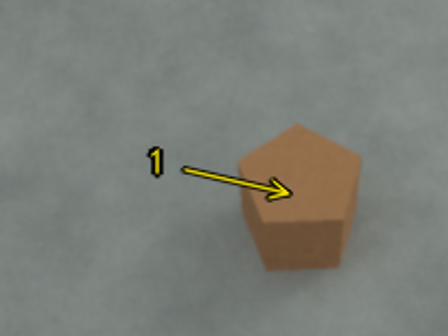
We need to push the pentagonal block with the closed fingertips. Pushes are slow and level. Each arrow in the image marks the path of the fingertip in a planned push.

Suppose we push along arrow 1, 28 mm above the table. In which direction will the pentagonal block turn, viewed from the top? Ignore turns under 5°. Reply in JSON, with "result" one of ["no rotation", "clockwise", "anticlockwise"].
{"result": "no rotation"}
